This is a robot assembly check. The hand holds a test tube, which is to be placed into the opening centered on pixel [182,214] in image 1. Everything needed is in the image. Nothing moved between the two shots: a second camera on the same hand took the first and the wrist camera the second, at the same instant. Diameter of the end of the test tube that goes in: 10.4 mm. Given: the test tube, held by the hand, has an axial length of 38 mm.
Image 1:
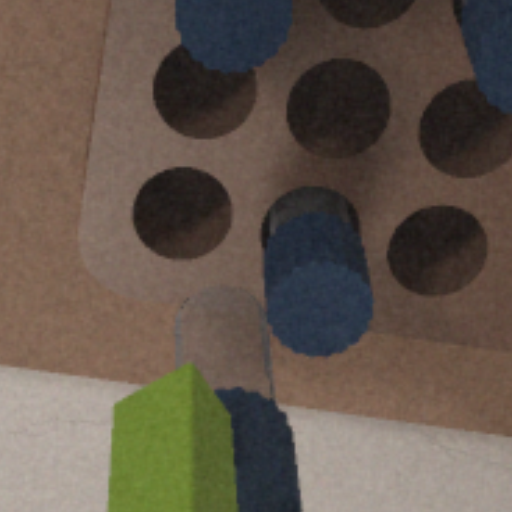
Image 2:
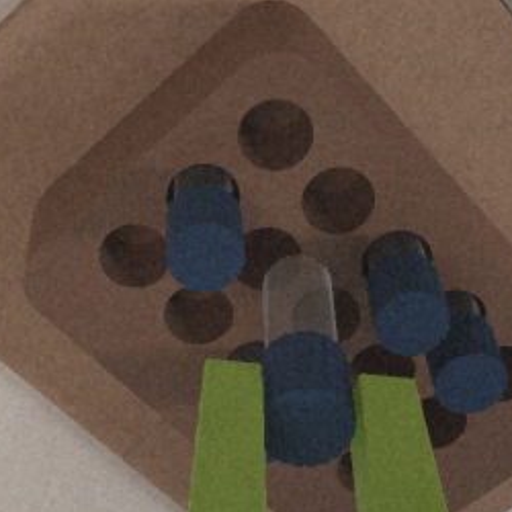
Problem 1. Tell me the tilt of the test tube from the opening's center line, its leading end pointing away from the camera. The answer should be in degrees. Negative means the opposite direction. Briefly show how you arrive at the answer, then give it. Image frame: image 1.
If it were straight, the test tube would be seen about 28° from end-on
It's seen about 30° from end-on
Its tail end leans 30 - 28 = 2° away from the camera, so its leading end points toward the camera
So: -2
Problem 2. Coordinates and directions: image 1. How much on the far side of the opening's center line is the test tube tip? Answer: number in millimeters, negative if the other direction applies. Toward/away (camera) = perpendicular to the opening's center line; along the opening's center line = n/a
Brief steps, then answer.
Image 1: leading end at (220, 322), opening at (182, 214)
Image 2: leading end at (296, 282), opening at (275, 135)
Let g be the gap along the axis, d the offset away from image 1's camera, and s the offset to the right in image 1
s ≈ 4.3 mm
In image 1 it looks 11.9 mm out along the axis: 0.42 g + 0.91 d - 0.02 s = 11.9
In image 2 it looks 21.9 mm out along the axis: 0.42 g - 0.65 d + 0.64 s = 21.9
Solving: g = 38.5 mm, d = -4.6 mm
So: -4.6
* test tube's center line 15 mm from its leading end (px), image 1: (225, 393)
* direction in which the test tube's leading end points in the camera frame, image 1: [0.02, -0.63, 0.77]
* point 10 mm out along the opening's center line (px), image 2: (279, 161)
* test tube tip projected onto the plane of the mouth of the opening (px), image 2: (281, 169)
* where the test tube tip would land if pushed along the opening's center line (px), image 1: (215, 179)
